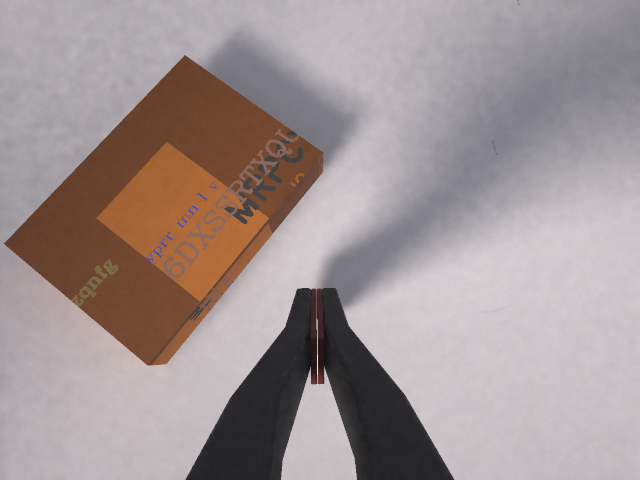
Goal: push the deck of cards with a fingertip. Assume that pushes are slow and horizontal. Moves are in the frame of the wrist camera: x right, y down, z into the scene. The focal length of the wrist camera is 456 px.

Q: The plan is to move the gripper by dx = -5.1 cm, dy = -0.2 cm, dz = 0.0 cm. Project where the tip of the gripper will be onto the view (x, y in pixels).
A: (156, 301)

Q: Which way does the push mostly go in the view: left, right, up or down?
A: left

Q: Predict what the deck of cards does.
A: It slides, and turns clockwise by about 25° (seen from above).
